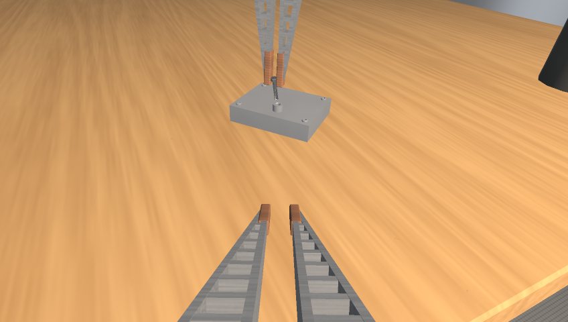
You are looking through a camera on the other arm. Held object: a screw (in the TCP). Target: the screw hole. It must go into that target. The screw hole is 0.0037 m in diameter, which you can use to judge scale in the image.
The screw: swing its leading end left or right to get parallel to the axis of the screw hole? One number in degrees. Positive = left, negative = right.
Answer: 8
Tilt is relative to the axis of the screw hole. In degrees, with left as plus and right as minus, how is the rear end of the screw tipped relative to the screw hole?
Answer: +8°
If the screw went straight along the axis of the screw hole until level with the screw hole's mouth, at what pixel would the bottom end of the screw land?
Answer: (276, 103)
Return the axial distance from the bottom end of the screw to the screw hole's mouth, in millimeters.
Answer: 4.0 mm
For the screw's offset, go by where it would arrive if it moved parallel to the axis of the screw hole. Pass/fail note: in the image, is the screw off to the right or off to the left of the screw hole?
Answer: Off to the left
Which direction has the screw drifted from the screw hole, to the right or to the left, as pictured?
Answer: It has drifted to the left.
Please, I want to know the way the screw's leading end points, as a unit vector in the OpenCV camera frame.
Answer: [0.09, 0.74, 0.67]
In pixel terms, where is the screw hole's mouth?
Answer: (277, 103)
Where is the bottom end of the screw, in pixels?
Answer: (276, 99)
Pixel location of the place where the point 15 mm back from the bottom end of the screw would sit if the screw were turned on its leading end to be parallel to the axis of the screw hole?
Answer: (277, 80)
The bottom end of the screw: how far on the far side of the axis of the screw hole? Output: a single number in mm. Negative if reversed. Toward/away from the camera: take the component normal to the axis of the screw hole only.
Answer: 0.0
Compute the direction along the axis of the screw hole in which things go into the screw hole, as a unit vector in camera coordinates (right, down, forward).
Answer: [-0.06, 0.82, 0.57]
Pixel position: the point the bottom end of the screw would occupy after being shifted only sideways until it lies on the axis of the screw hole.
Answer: (278, 99)
